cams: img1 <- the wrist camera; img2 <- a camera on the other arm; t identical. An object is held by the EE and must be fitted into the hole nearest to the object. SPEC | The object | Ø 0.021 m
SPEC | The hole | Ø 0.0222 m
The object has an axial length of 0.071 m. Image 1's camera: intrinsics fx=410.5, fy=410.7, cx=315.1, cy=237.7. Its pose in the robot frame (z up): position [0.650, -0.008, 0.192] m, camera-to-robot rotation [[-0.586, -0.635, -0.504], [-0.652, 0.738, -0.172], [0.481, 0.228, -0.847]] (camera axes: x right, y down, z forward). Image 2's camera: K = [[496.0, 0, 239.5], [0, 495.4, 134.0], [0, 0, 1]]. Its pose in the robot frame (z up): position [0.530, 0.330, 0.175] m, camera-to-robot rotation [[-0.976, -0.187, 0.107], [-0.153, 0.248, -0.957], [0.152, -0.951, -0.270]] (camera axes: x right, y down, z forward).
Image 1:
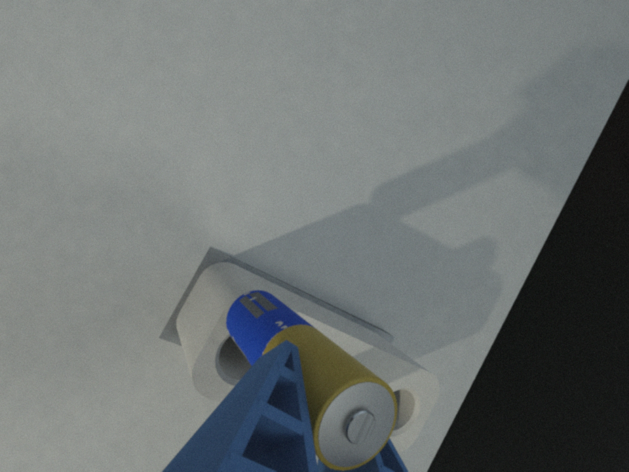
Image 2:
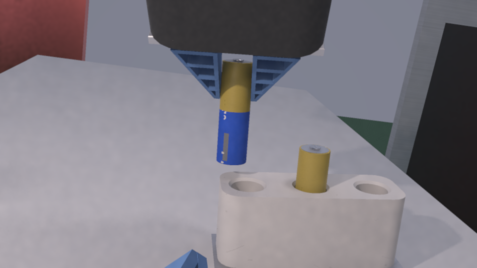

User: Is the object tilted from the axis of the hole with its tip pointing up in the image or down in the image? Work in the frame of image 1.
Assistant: Down
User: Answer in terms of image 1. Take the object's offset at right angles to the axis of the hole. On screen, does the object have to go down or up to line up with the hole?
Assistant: Down
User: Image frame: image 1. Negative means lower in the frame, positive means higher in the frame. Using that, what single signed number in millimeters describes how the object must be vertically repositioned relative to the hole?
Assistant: -20.0 mm
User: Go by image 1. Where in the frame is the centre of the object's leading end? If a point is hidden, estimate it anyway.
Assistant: [254, 318]
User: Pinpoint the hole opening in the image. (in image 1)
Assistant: [248, 356]
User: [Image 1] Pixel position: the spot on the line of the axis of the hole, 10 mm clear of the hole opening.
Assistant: [255, 368]
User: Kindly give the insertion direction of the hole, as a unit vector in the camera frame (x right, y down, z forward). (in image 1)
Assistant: [-0.41, -0.19, 0.89]
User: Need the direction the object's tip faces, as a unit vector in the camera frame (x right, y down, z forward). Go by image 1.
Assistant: [-0.44, -0.15, 0.88]
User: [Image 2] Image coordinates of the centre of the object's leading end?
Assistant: [231, 161]
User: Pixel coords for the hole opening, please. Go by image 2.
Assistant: [247, 184]
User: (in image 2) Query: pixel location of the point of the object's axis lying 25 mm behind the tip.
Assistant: [233, 126]
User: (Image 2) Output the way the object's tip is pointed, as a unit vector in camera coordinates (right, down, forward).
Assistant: [-0.07, 0.97, 0.23]
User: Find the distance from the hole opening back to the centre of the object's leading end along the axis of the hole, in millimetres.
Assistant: 10.3
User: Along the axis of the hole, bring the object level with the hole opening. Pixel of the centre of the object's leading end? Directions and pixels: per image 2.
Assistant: [230, 174]
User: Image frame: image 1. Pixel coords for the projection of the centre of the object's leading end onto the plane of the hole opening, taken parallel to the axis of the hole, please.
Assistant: [247, 308]
